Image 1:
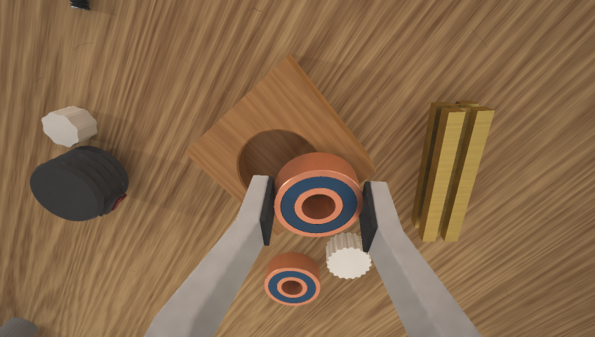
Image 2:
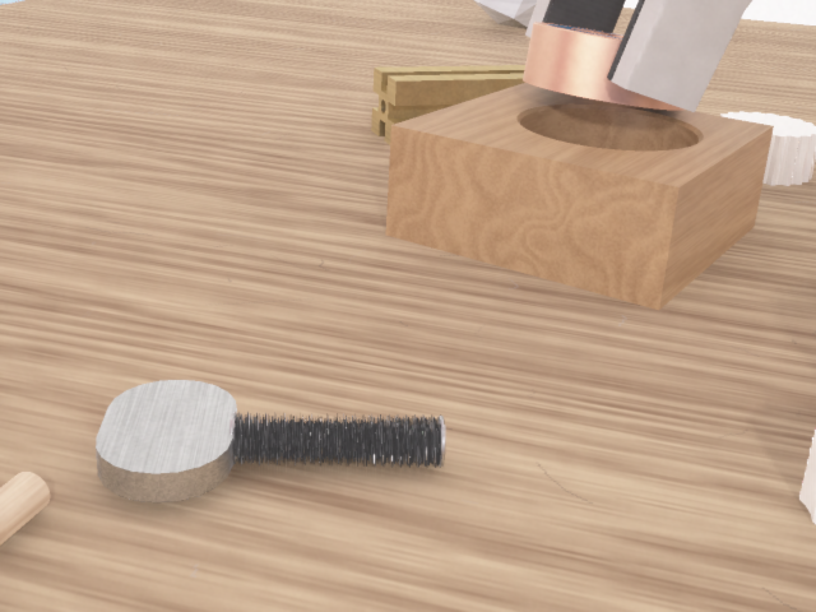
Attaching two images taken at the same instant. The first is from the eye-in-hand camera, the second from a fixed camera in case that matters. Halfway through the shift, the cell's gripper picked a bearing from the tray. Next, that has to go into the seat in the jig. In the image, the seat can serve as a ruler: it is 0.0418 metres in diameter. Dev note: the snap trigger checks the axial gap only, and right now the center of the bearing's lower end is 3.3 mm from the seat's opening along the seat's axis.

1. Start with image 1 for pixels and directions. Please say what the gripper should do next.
Swing the bearing's rear end 5° left and 7° towards the camera, pivoting on its leading end. Shift the bearing 19 mm left and 6 mm towards the camera. Then push it straight in.
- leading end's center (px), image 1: [316, 187]
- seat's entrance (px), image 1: [279, 170]
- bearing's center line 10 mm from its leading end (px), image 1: [317, 200]
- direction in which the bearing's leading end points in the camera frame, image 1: [-0.02, -0.57, 0.82]
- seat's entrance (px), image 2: [609, 125]
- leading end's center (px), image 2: [603, 93]
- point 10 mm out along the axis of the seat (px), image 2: [614, 83]
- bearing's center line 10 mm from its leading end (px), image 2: [611, 53]
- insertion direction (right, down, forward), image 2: [-0.06, 0.92, 0.39]
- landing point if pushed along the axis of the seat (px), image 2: [601, 106]
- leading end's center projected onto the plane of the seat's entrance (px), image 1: [316, 184]

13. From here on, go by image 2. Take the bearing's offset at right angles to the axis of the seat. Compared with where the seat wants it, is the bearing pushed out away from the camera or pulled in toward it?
Pushed out

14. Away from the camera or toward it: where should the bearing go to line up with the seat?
Toward it
